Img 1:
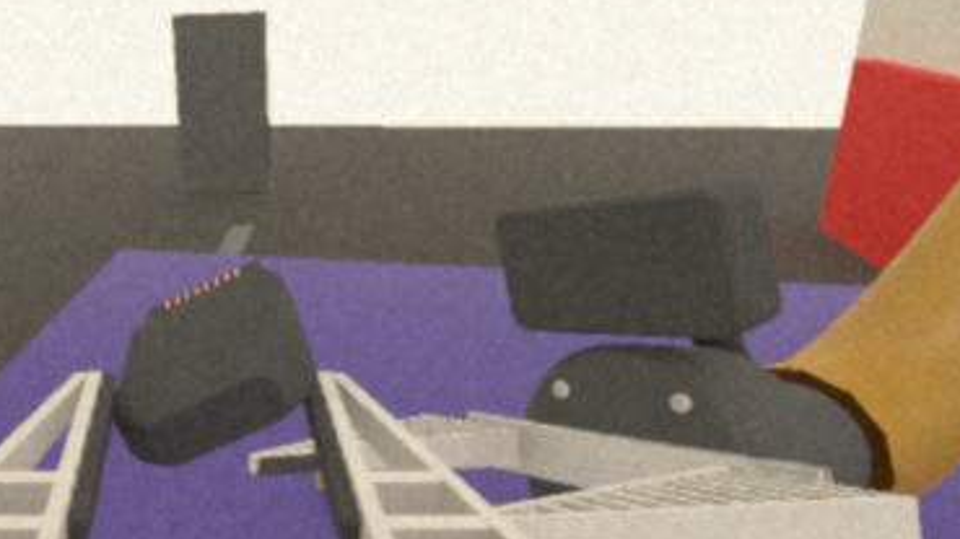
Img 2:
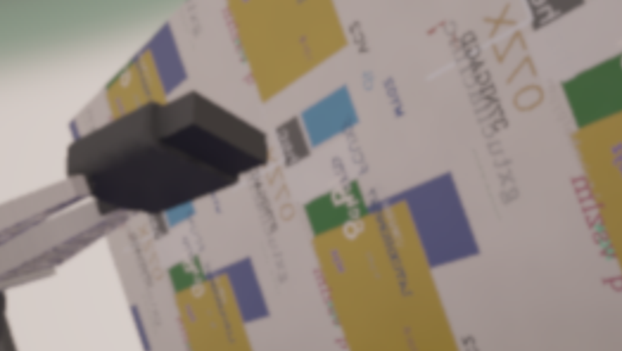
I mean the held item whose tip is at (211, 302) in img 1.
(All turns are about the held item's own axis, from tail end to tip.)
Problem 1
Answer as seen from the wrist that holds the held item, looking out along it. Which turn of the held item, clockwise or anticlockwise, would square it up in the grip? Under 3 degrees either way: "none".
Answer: Clockwise
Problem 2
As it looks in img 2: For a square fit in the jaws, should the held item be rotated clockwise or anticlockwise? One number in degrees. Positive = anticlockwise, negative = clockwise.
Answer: +26.6
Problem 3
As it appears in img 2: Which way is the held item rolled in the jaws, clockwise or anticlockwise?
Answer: Clockwise
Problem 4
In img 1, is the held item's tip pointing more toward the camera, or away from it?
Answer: Away
